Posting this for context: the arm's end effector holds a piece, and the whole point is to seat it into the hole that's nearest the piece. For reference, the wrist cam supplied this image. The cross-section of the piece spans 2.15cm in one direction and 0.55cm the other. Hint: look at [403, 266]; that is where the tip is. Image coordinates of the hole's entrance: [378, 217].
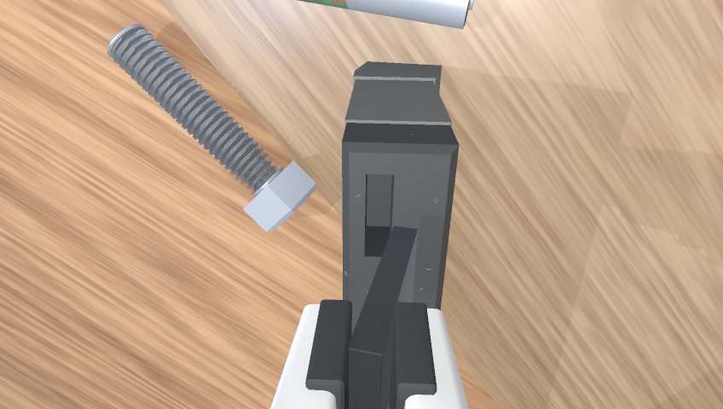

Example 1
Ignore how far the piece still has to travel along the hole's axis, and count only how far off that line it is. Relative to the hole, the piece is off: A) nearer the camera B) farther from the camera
B
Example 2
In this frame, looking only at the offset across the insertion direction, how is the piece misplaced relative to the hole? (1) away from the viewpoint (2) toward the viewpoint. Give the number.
1
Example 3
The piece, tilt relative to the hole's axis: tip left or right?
right
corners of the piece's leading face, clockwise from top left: [393, 225], [417, 228], [412, 303], [390, 300]
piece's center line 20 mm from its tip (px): [386, 321]
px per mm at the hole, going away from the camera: 3.6
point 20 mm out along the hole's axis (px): [377, 263]
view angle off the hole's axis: 28°
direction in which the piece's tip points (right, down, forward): [0.24, -0.44, 0.86]
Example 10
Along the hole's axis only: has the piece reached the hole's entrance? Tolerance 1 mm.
no
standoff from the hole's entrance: 7 mm
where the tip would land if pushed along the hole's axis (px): [402, 250]
